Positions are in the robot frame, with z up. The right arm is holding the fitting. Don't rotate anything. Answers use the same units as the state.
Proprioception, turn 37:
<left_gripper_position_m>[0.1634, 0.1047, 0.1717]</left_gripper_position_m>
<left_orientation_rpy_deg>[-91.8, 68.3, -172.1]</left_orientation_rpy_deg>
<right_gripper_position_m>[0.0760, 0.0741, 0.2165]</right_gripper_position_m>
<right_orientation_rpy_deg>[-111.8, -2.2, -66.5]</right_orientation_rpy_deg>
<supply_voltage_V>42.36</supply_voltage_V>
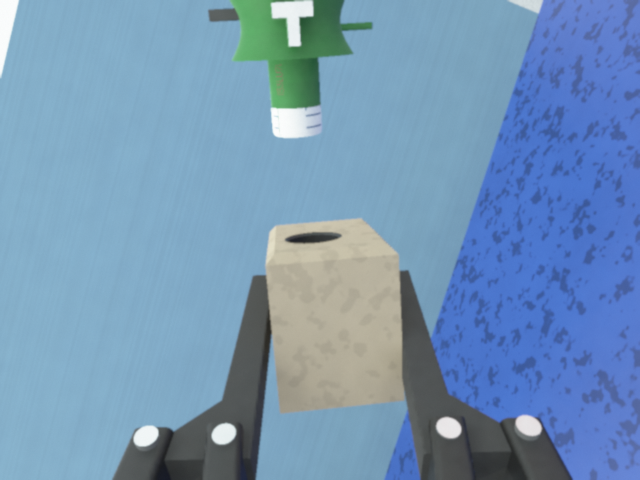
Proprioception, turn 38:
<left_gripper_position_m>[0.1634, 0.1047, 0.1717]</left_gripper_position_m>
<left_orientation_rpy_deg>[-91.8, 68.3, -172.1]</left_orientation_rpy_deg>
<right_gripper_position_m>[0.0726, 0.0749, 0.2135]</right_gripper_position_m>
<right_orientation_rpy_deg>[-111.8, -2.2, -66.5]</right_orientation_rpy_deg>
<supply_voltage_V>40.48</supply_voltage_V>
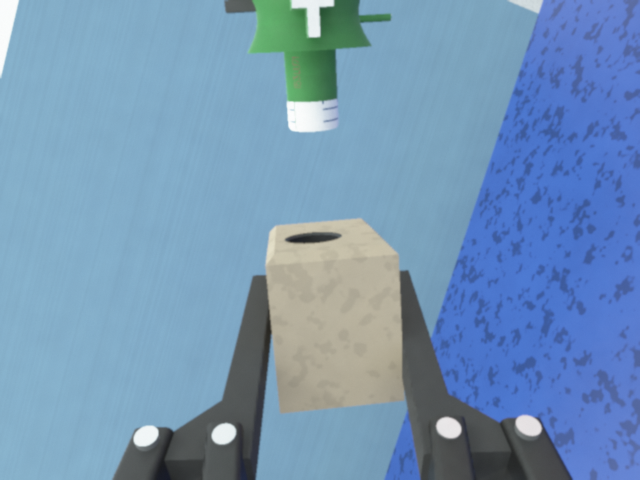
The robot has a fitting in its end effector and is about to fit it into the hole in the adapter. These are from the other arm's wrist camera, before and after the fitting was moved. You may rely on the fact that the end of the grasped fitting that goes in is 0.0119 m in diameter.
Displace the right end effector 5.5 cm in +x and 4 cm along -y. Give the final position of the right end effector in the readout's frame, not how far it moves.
[0.1276, 0.0349, 0.2135]
